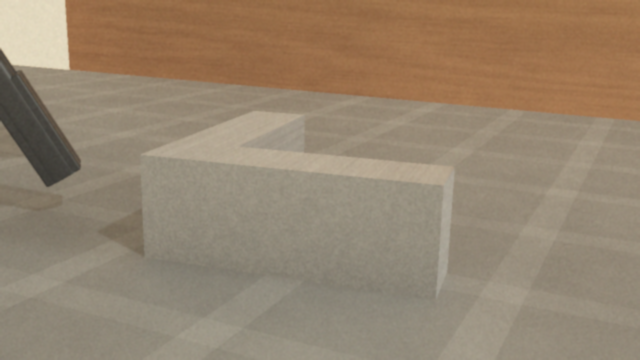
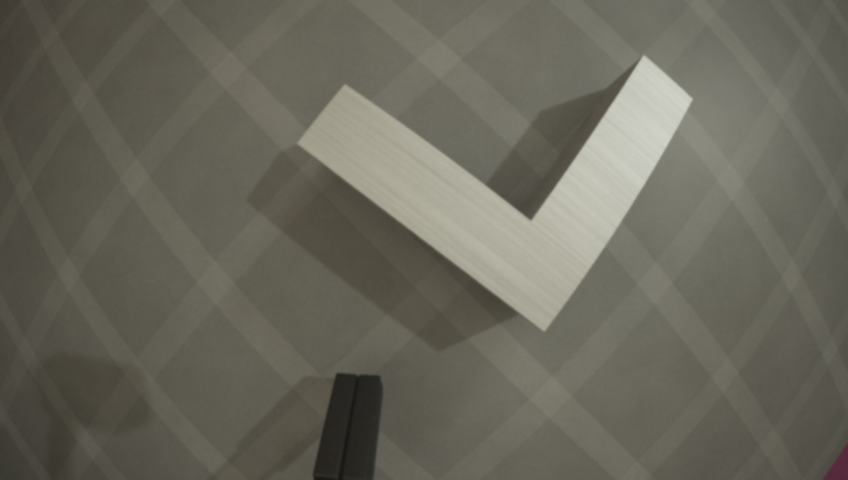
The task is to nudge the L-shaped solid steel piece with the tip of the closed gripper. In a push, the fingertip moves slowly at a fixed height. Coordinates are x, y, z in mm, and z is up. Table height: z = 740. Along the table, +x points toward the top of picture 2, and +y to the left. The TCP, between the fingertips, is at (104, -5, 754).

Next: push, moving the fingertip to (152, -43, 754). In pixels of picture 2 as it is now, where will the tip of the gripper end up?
(481, 233)

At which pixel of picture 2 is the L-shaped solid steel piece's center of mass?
(515, 187)

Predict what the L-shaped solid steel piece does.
It slides along with almost no turn.

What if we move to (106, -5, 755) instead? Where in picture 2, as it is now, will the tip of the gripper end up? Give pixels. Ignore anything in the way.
(357, 382)

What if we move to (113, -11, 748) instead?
(379, 357)
